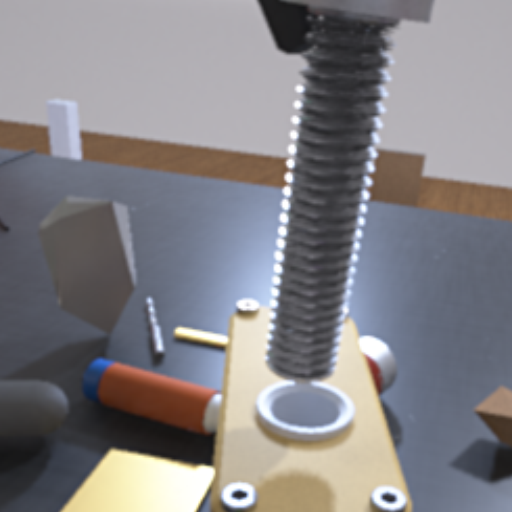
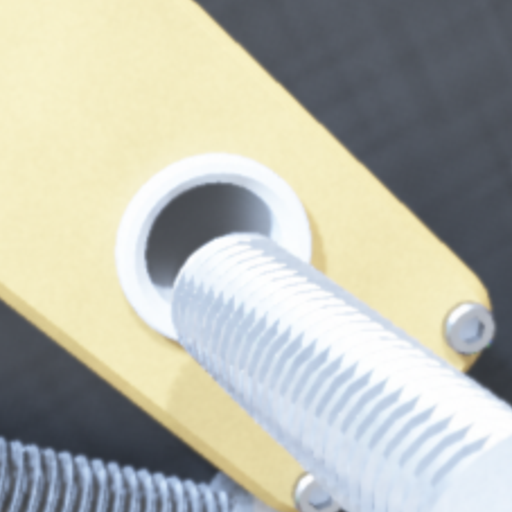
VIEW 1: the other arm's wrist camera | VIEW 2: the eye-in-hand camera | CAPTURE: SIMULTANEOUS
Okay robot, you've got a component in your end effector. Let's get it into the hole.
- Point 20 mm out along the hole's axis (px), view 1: (313, 325)
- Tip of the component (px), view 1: (300, 365)
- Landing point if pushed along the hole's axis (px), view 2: (211, 273)
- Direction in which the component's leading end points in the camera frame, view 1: [-0.14, 0.85, 0.51]
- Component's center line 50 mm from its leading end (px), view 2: (442, 473)
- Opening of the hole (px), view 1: (305, 404)
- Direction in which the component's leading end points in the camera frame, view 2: [-0.47, -0.31, 0.82]
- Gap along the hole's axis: 11 mm
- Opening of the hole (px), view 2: (218, 254)
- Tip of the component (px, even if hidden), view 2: (236, 300)
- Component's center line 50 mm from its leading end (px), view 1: (336, 128)
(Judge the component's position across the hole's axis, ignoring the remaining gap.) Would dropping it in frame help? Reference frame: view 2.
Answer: No
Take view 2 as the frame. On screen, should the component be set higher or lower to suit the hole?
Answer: higher
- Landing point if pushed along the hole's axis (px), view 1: (296, 406)
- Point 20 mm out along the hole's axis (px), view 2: (269, 306)
